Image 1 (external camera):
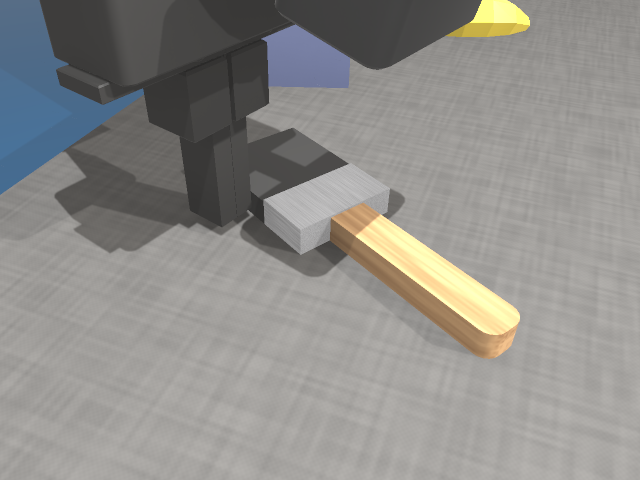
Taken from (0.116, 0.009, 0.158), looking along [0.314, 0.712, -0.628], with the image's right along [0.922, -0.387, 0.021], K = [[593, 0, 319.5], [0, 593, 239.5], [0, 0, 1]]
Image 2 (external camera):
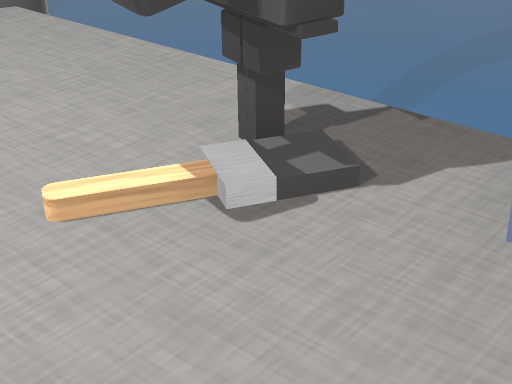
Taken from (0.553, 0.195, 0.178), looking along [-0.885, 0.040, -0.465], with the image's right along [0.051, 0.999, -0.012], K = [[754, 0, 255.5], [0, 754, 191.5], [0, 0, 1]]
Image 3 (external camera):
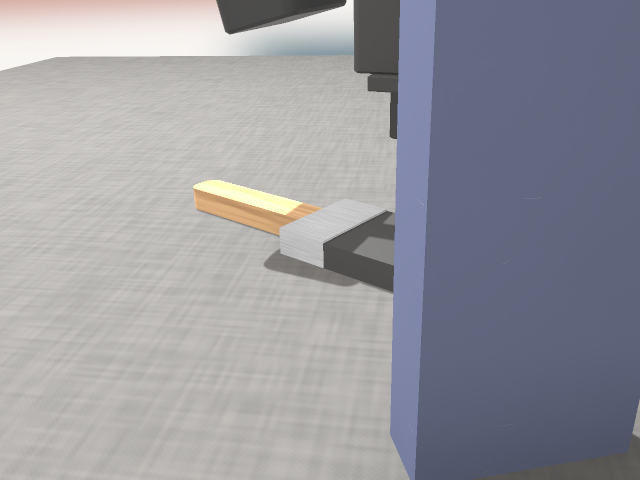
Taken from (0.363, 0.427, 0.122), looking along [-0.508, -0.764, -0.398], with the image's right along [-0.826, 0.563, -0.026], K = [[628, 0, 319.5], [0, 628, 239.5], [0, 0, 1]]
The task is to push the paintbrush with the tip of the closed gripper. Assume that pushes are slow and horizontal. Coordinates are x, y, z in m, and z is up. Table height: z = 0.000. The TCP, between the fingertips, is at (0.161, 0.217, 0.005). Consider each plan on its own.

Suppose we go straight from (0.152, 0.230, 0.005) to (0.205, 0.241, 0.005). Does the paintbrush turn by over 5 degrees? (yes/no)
yes

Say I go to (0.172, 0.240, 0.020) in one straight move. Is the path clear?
No

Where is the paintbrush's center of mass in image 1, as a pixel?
(334, 212)

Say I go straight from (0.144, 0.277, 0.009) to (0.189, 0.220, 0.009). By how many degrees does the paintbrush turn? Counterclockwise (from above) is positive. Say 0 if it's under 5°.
0

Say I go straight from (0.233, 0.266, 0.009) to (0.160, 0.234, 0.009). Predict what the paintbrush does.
It slides, and turns counterclockwise by about 40° (seen from above).

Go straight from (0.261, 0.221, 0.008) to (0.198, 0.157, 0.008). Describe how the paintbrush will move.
It slides, and turns clockwise by about 30° (seen from above).

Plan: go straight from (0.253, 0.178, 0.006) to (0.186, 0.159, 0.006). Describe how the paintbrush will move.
It slides, and turns clockwise by about 35° (seen from above).

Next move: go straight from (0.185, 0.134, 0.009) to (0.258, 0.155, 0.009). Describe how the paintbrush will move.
It slides, and turns counterclockwise by about 35° (seen from above).

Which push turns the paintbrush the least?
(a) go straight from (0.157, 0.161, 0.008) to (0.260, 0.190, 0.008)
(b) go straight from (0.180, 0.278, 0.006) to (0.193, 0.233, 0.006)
(b)

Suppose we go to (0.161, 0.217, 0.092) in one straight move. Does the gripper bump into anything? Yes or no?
No
